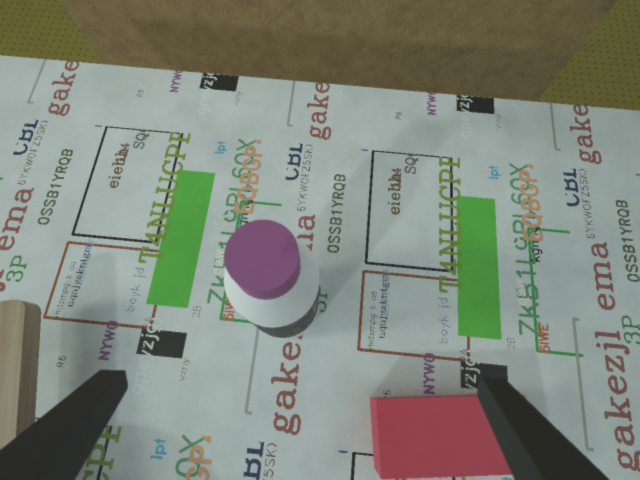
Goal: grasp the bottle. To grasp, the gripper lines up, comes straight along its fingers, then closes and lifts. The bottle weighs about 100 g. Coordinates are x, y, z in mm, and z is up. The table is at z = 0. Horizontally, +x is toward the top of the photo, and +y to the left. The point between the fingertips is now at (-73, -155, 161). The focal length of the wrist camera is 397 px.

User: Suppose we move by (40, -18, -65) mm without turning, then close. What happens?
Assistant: A finger hits the bottle on the way in.

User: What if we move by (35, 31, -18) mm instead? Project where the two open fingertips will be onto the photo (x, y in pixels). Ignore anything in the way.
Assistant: (72, 255) and (341, 261)

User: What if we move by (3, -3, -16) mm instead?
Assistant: (167, 364) and (466, 370)

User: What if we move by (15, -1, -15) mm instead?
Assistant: (162, 321) and (453, 328)

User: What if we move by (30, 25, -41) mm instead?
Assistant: (121, 288) and (354, 294)

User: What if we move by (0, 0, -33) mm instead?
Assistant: (173, 376) and (438, 382)

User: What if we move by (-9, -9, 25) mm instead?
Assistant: (105, 437) and (593, 447)

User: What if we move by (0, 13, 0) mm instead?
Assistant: (72, 377) and (424, 385)
